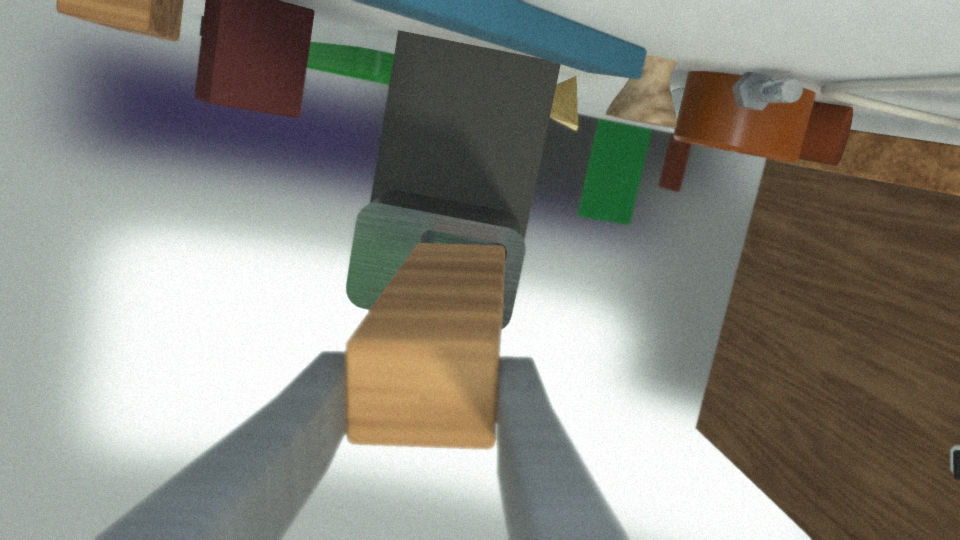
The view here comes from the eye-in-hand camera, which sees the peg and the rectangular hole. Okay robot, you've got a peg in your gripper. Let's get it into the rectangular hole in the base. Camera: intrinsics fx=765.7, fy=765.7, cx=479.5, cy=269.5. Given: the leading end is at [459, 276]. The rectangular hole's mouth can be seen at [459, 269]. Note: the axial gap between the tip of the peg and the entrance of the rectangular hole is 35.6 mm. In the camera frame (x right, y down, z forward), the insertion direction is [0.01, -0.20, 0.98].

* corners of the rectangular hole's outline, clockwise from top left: [422, 228], [508, 245], [495, 310], [410, 294]
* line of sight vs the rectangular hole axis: 11 degrees
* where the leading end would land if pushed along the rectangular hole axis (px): [463, 255]

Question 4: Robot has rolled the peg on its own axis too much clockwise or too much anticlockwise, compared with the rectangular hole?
anticlockwise

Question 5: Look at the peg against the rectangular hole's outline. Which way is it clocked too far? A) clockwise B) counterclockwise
B
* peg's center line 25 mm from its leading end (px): [453, 296]

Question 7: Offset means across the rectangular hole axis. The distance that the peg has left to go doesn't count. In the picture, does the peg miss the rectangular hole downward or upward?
It misses upward in the picture.

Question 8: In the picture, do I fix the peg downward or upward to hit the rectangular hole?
Fix it downward in the picture.

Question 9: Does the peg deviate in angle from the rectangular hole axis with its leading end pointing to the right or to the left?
right

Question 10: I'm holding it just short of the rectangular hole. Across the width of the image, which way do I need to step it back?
To the left.

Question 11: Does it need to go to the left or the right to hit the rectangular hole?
left
